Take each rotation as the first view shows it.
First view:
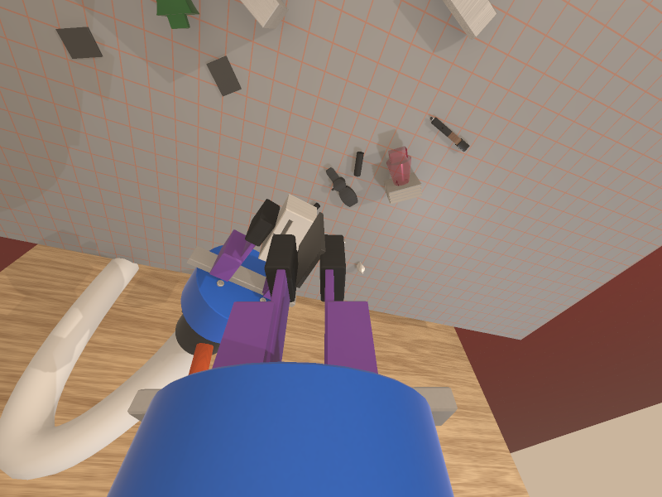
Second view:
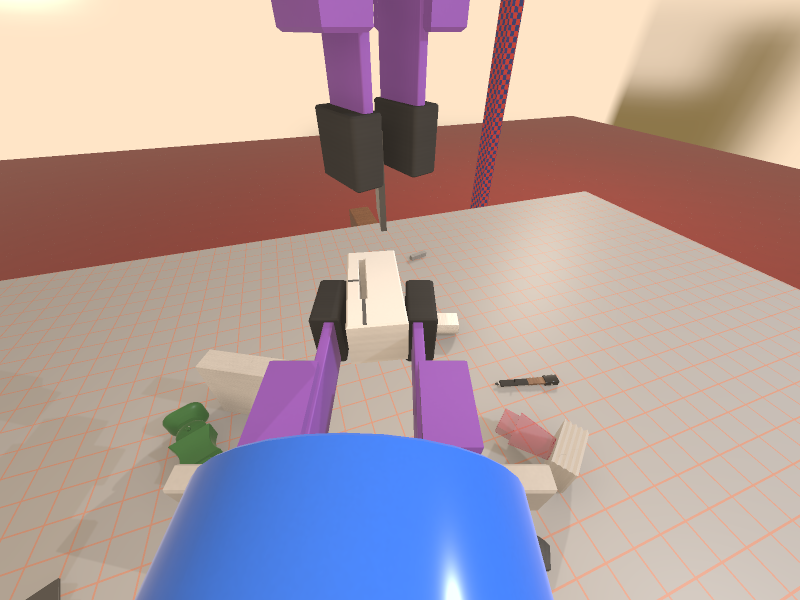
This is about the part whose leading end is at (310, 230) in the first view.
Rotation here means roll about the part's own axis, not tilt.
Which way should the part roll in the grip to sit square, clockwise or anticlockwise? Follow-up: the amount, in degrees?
30 degrees anticlockwise
